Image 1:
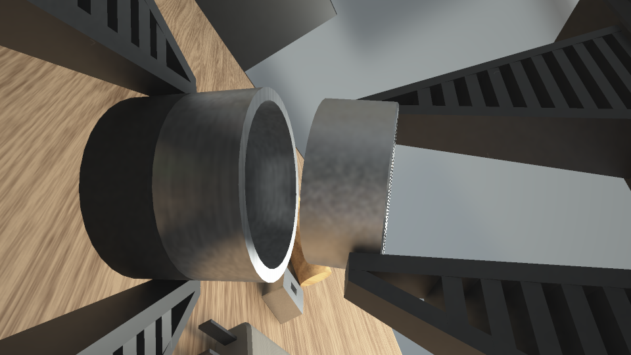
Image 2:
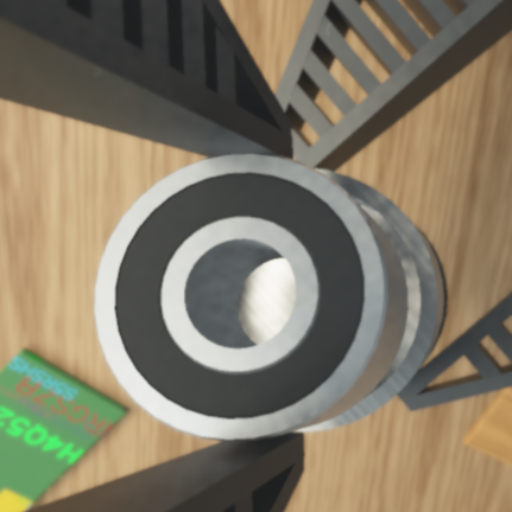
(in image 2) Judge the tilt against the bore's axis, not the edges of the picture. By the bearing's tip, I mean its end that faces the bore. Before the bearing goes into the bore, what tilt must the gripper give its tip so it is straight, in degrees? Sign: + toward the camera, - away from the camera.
-3.0°
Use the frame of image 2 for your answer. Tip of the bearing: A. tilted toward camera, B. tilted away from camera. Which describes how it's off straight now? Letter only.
A
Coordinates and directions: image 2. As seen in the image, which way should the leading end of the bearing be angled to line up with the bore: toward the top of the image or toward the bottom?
top
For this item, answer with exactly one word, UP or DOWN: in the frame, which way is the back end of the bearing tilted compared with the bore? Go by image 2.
UP
